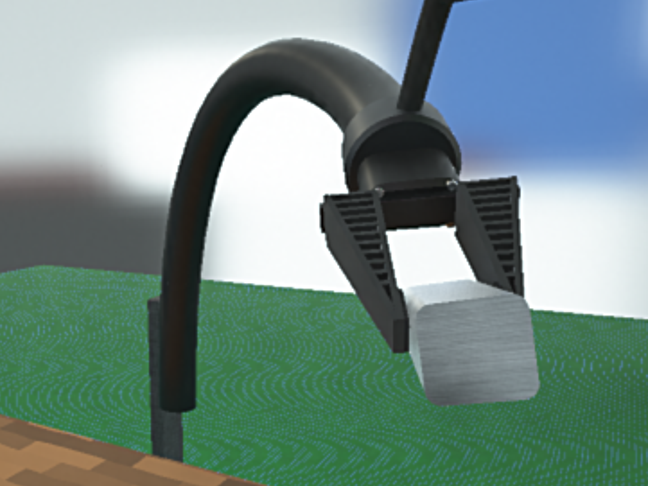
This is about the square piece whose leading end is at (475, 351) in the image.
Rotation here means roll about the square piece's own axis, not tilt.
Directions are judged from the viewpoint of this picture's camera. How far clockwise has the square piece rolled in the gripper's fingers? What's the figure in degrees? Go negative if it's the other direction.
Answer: -4
